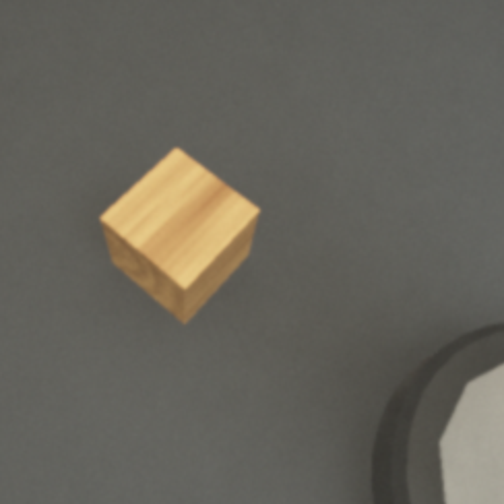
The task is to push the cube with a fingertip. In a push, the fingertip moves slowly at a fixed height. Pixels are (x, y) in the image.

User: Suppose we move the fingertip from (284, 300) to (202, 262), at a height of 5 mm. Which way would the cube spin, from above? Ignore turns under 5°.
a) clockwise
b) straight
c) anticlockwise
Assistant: b
